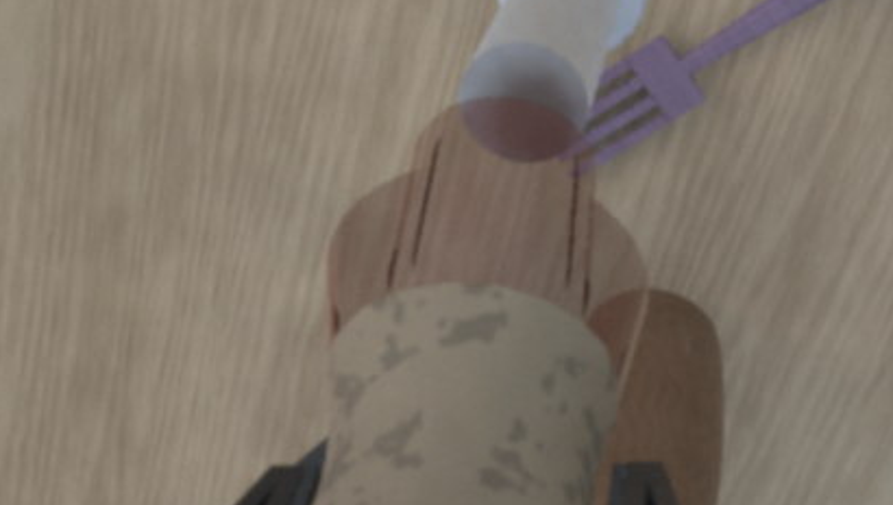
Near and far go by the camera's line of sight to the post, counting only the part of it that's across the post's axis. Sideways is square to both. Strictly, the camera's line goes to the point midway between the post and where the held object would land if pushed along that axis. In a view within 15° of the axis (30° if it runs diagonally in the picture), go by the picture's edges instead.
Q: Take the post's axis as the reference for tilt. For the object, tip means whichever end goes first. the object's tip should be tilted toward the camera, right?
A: no

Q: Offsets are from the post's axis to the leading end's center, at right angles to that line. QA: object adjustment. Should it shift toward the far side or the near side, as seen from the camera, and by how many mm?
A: Near side, 4.6 mm

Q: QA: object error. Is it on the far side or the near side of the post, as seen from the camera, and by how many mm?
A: Far side, 4.6 mm

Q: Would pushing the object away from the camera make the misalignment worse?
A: Yes

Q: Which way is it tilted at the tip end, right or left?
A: left

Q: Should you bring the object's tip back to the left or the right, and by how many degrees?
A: The right, 9°
